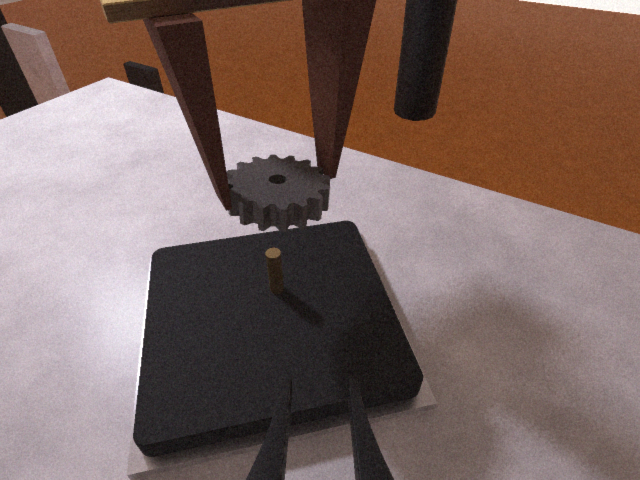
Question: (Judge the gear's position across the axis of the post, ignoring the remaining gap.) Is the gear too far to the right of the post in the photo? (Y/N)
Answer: Y
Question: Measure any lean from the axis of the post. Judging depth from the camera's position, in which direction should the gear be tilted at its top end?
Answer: Toward the camera's position
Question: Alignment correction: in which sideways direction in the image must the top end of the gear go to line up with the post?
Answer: Left
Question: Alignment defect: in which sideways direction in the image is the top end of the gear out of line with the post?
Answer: Right
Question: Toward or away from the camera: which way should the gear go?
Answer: Toward the camera
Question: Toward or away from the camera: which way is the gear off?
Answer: Away from the camera
